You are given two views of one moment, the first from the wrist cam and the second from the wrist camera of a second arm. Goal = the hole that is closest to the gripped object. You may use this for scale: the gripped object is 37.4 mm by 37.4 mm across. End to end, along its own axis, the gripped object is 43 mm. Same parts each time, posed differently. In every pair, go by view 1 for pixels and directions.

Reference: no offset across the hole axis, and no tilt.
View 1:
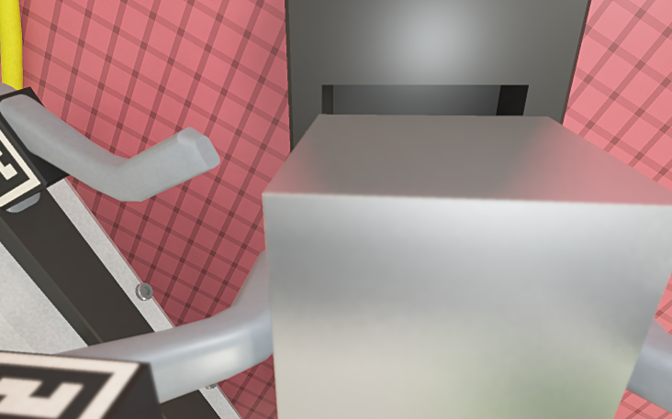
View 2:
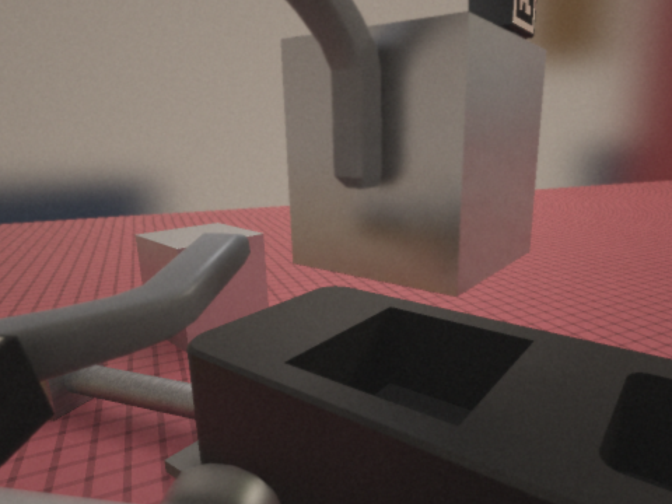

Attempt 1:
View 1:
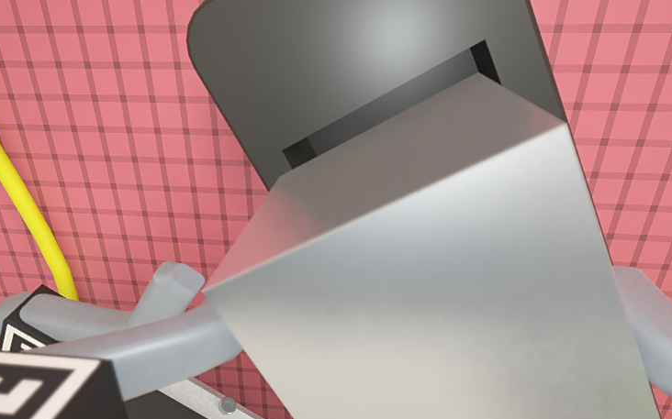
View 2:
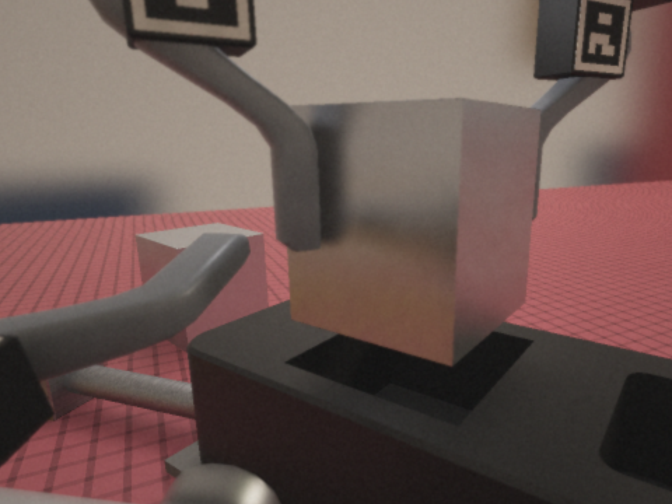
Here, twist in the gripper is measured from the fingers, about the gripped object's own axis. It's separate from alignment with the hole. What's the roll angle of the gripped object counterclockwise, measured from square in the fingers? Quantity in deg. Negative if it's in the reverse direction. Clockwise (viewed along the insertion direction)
+28
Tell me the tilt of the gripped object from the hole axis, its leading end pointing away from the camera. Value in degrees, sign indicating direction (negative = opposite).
0
